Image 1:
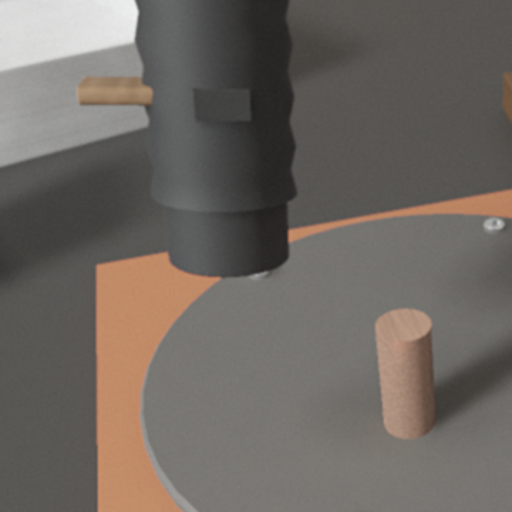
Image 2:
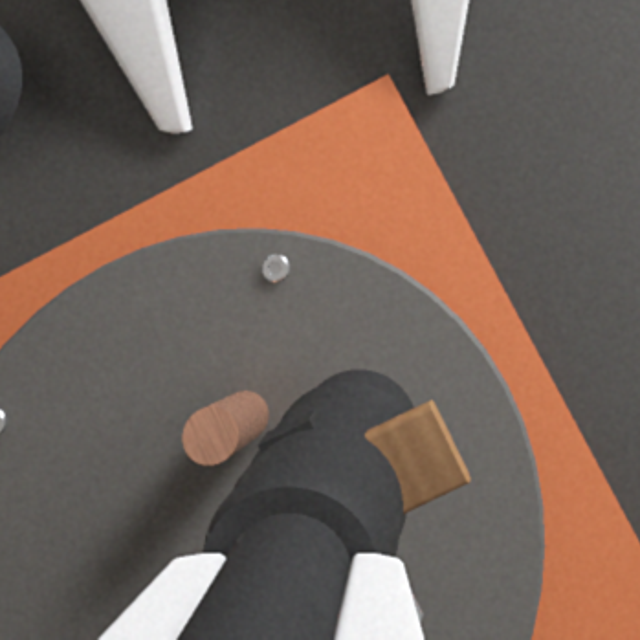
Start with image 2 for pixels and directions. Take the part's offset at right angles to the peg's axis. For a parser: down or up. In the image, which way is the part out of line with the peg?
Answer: up
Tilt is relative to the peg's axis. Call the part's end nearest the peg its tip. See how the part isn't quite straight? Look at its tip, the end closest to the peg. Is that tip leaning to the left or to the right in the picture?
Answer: Right
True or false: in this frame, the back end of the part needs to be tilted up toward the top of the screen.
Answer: True
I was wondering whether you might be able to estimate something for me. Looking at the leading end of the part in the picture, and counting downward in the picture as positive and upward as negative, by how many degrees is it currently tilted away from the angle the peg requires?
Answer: -12.3°
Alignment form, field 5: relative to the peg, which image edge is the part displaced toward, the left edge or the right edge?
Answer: Right edge
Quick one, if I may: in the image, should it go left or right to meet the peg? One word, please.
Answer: left
